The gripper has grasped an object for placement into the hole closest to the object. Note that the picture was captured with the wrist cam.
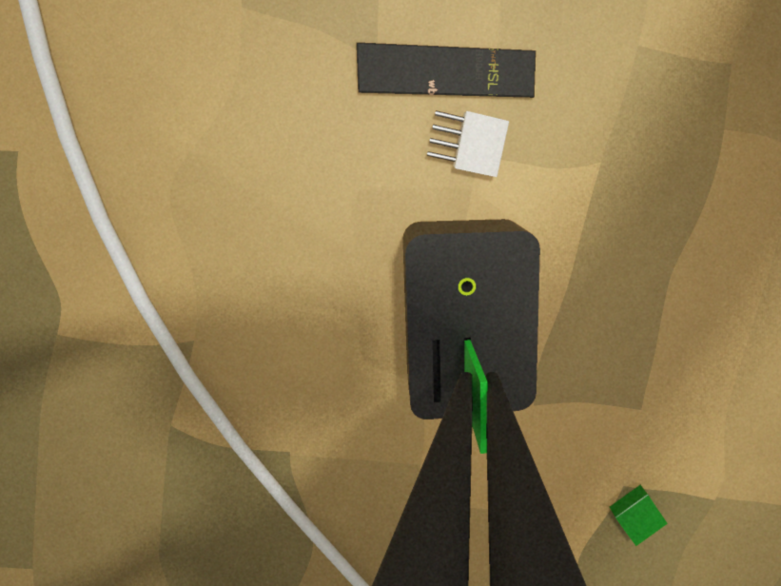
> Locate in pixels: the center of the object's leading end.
[467, 370]
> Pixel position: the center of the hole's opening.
[467, 369]
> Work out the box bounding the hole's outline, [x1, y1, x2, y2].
[463, 337, 471, 399]
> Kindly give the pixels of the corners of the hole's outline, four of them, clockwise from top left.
[463, 337], [470, 337], [471, 399], [464, 399]
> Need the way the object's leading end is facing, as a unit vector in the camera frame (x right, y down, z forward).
[-0.18, -0.21, 0.96]
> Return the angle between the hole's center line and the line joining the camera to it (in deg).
27°
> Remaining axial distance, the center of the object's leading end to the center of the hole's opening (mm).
1.5 mm
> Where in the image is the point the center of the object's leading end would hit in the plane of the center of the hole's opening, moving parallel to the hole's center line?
[466, 369]
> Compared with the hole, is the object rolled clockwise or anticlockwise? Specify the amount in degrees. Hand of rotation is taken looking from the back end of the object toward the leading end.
0°
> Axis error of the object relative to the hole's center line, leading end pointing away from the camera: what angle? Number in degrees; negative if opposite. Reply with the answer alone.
0
